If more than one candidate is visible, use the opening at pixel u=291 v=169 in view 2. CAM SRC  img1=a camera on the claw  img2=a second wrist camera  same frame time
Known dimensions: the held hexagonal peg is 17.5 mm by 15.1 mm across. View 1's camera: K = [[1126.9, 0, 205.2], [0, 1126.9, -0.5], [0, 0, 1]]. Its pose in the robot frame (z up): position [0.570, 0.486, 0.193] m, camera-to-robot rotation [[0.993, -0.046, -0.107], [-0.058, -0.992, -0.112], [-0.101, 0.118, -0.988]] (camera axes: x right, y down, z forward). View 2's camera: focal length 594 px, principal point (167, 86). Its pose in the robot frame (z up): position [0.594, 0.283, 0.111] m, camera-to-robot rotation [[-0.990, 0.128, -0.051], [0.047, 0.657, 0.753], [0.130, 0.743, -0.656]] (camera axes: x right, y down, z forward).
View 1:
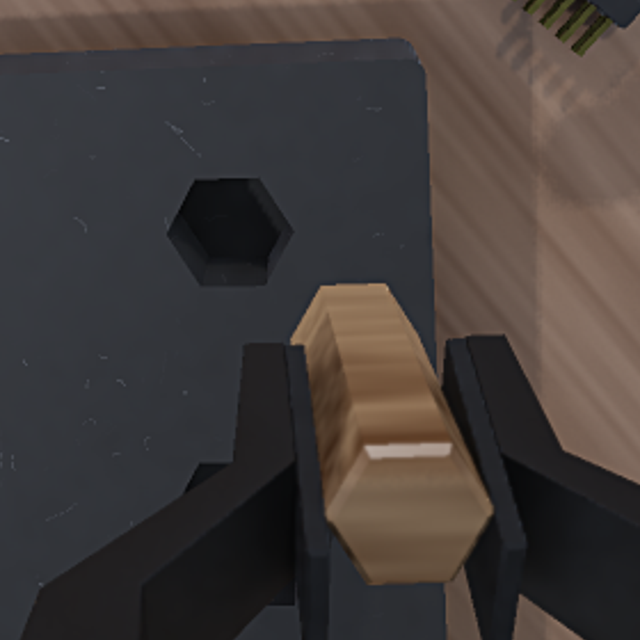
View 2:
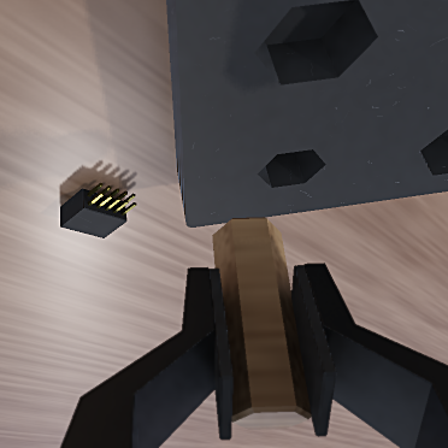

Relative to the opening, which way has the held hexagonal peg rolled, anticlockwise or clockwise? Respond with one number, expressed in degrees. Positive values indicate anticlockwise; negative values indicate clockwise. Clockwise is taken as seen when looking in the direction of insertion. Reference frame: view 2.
-1
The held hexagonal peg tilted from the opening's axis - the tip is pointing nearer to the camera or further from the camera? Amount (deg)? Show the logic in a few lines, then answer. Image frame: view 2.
If it were straight, the held hexagonal peg would be seen about 64° from end-on
It's seen about 62° from end-on
Its back end leans 64 - 62 = 2° nearer to the camera, so its tip points further from the camera
Answer: 2° further
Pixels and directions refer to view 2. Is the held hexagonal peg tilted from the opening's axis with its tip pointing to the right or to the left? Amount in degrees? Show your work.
Tip at (246, 231)
30 mm back along its center line: (262, 354)
If it were straight, that would be at (275, 353)
The difference has a component of 13.0 px to the left
At about 4.54 px/mm, that's 13.0 / 4.54 = 2.9 mm
Its back end leans asin(2.9 / 30) = 6° that way, so its tip points to the right
Answer: 6° right
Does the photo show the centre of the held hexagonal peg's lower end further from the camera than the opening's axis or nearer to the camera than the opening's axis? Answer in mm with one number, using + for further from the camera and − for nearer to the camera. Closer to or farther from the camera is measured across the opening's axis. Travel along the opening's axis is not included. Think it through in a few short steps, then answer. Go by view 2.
View 2: tip at (246, 231), opening at (291, 169)
View 1: tip at (353, 334), opening at (229, 232)
Let g be the gap along the axis, d the offset away from view 2's camera, and s the offset to the right in view 2
s ≈ -16.2 mm
In view 2 it looks 11.7 mm out along the axis: 0.86 g + 0.51 d + 0.03 s = 11.7
In view 1 it looks 9.1 mm out along the axis: 0.33 g - 0.82 d + 0.46 s = 9.1
Solving: g = 21.1 mm, d = -11.7 mm
Answer: -11.7
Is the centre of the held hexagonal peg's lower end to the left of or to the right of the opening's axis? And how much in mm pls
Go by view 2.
16.2 mm left
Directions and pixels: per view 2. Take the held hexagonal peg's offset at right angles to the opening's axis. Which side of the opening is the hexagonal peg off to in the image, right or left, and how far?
Left, 16.2 mm
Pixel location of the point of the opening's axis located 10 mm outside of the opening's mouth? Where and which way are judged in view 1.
(224, 254)
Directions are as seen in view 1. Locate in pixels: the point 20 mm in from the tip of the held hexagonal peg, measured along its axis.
(375, 405)
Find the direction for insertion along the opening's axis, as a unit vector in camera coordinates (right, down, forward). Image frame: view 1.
[0.10, -0.12, 0.99]
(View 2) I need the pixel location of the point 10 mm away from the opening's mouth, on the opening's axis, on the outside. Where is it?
(301, 199)
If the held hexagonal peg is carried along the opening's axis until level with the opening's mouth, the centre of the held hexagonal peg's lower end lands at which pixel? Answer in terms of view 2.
(229, 162)
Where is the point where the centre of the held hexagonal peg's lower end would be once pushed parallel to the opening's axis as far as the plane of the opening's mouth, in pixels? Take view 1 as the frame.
(349, 279)
